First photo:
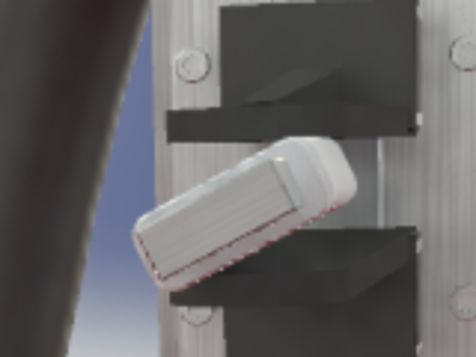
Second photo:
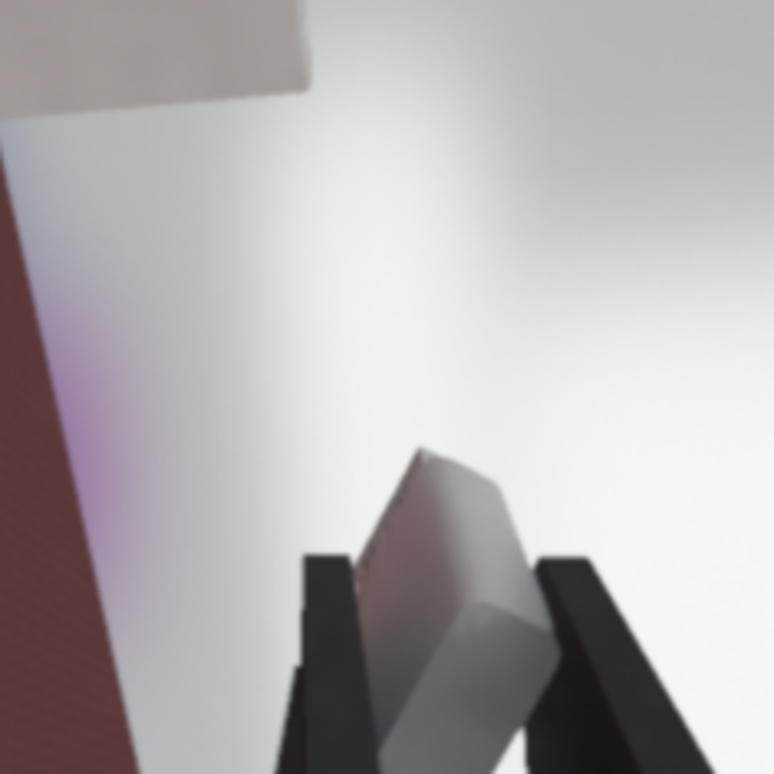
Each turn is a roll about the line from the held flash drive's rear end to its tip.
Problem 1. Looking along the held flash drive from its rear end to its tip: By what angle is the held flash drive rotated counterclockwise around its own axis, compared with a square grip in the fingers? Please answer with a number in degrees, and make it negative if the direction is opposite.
-26

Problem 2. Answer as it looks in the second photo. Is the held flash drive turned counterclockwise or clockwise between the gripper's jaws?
clockwise

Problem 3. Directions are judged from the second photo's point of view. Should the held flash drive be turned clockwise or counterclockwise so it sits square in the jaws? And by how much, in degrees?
counterclockwise, 26 deg

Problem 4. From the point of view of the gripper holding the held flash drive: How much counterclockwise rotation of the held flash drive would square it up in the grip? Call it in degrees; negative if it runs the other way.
+26
